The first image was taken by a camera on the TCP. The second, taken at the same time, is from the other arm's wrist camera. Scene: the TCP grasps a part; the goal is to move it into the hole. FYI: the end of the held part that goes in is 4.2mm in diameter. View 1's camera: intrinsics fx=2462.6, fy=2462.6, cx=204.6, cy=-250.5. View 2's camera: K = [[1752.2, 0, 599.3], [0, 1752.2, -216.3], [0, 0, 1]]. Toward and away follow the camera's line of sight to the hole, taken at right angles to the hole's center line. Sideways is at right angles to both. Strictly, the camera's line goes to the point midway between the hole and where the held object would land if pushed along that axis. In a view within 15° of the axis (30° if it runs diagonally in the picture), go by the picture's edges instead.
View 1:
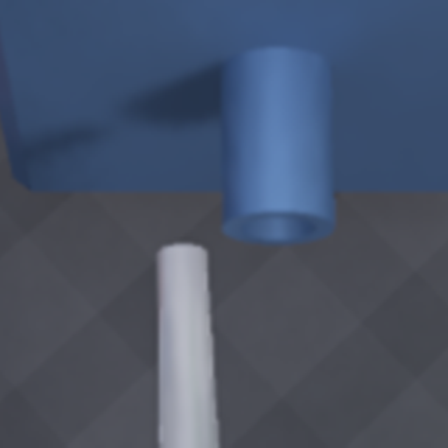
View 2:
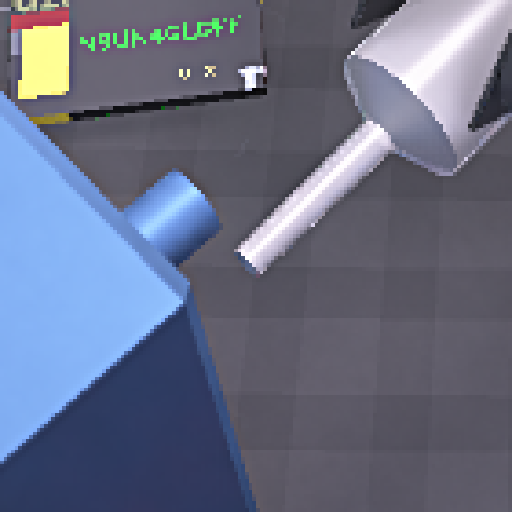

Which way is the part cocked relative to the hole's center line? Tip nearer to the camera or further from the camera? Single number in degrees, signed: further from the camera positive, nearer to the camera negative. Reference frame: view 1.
+2

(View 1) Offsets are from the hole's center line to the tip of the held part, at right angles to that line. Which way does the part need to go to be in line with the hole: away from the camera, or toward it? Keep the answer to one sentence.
It needs to go toward the camera.

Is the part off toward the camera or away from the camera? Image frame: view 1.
away from the camera

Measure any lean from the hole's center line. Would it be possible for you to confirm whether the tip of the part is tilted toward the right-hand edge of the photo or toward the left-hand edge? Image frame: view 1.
It is tilted toward the left-hand edge.

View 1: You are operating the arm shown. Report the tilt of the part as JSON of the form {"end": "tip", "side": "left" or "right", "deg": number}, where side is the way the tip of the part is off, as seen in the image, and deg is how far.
{"end": "tip", "side": "left", "deg": 2}

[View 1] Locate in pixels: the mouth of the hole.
(278, 228)

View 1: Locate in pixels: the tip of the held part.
(181, 252)

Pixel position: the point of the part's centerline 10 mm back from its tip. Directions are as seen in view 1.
(187, 392)

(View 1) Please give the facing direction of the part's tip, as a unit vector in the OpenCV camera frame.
[-0.04, -0.87, 0.50]

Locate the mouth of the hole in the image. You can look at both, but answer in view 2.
(196, 200)

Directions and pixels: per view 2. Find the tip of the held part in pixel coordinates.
(246, 264)

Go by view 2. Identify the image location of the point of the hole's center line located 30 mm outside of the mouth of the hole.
(412, 19)

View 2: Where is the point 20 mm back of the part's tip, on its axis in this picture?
(385, 130)

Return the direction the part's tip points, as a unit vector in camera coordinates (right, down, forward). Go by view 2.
[-0.64, 0.58, -0.50]

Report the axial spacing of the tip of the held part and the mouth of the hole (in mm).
0.2

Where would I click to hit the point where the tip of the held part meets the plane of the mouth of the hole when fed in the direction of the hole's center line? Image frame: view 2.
(245, 265)

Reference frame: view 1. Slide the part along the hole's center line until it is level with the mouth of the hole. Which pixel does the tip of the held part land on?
(181, 249)
